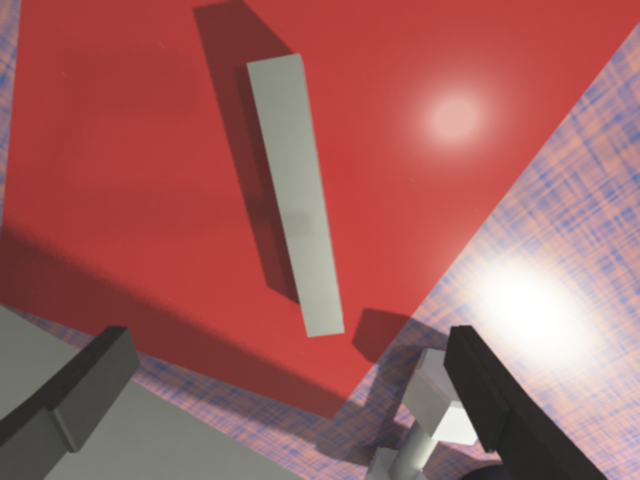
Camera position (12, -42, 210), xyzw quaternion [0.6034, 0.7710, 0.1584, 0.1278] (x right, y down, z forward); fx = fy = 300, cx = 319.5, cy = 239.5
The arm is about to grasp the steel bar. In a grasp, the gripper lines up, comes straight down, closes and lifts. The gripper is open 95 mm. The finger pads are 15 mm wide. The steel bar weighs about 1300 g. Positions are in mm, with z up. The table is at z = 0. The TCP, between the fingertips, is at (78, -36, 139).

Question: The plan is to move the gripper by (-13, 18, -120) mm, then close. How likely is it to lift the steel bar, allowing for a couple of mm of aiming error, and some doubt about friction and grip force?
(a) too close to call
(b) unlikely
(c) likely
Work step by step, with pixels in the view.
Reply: Open fingertips: (267, 204) and (410, 203)
Their height above the table: 19 mm
Way in: clear.
The fingers overlap it by 13 mm from their tips.
Width at the pads: 27 mm
Once gripped, the pads press on it head-on.
Weight: about 1300 g
Center of mass: (305, 214), 8 mm horizontally from the middle of where it's gripped
The pads can hold that.
Answer: c
